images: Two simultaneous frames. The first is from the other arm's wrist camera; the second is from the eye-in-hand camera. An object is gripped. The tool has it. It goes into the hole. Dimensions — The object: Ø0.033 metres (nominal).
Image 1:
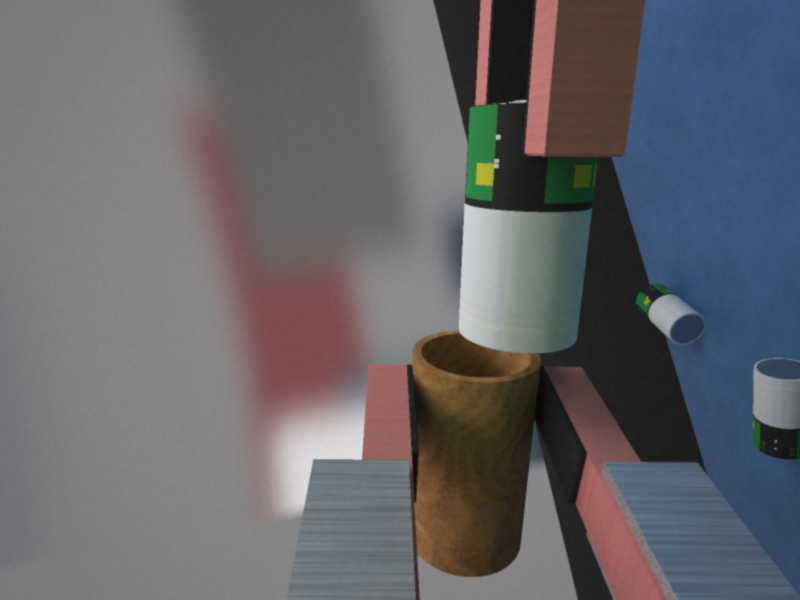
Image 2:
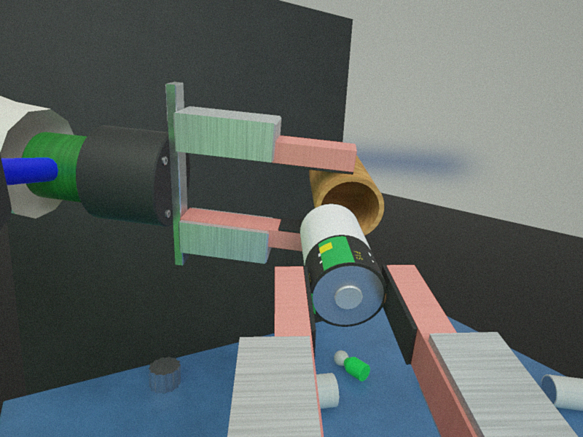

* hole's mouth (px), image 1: (475, 353)
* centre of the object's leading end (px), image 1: (516, 332)
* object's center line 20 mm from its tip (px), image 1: (521, 264)
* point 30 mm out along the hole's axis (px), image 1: (481, 260)
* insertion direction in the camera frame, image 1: [-0.01, 0.95, 0.31]
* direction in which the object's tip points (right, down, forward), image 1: [-0.01, 0.96, 0.28]
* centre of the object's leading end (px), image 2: (329, 230)
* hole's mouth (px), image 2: (349, 209)
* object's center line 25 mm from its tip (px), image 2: (335, 253)
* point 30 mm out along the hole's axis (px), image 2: (358, 232)
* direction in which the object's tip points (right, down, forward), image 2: [-0.03, -0.42, 0.91]
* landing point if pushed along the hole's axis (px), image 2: (327, 222)
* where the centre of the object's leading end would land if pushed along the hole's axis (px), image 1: (512, 369)
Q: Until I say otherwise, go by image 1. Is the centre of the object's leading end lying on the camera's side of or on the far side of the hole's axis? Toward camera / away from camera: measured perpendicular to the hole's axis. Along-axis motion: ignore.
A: camera's side
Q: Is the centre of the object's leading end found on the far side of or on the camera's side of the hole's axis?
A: camera's side
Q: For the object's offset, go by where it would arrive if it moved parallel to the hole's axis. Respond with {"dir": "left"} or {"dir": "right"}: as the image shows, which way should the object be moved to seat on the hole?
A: {"dir": "left"}
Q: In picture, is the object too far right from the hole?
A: Yes
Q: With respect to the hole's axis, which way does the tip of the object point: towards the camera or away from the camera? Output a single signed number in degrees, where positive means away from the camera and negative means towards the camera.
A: -1
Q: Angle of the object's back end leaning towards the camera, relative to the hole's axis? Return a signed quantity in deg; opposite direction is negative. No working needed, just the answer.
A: -1
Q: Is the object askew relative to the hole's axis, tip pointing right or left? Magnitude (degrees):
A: 0°
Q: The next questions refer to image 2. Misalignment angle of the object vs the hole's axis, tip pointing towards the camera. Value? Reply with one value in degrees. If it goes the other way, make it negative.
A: 1
